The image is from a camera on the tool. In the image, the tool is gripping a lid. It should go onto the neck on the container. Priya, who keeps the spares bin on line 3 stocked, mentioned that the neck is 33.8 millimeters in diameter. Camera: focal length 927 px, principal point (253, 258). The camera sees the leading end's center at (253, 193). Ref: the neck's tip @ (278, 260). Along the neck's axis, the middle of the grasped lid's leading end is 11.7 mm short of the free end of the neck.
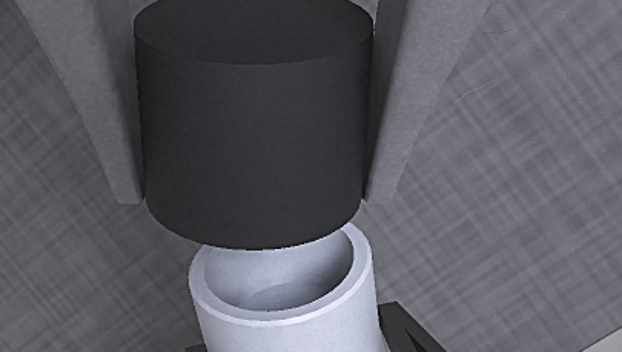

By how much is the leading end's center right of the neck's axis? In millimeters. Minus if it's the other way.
-2.1

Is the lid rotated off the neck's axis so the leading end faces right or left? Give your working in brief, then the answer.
Leading end at (253, 193)
30 mm back along its center line: (253, 30)
If it were straight, that would be at (222, 39)
The difference has a component of 32.2 px right
At about 6.23 px/mm, that's 32.2 / 6.23 = 5.2 mm
Its back end leans asin(5.2 / 30) = 10° that way, so its leading end points left
Final answer: left

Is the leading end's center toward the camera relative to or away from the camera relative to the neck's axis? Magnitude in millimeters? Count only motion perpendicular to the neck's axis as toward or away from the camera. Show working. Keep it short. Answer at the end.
Leading end at (253, 193), neck at (278, 260)
Gap along the axis ≈ 11.7 mm
Pushed straight on, it lands at (263, 244)
Its miss has a component of 18.0 px away from the camera
Scale that way ≈ 3.31 px/mm
Offset = 18.0 / 3.31 = 5.4 mm
Final answer: 5.4 mm away

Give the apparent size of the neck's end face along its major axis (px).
177

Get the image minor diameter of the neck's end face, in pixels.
110

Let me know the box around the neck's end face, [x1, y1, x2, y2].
[191, 208, 367, 320]

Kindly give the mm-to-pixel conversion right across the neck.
5.5

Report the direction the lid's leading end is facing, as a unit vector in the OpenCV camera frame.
[0.00, 0.84, 0.55]

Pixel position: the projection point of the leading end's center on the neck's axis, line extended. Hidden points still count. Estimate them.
(268, 208)
